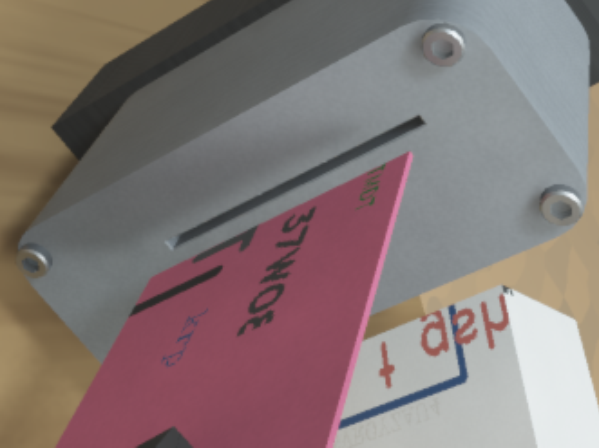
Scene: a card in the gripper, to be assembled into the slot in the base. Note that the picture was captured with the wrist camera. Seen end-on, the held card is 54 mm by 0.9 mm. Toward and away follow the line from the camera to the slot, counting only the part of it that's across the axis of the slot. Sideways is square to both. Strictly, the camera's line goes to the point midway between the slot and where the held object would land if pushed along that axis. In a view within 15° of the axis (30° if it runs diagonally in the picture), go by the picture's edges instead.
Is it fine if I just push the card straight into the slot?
Yes. It's lined up and straight, so push it straight in.
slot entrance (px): (287, 186)
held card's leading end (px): (274, 219)
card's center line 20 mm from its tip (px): (234, 310)
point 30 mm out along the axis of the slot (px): (229, 318)
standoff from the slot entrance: 0.9 cm
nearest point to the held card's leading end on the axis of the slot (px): (273, 219)
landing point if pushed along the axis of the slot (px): (289, 186)
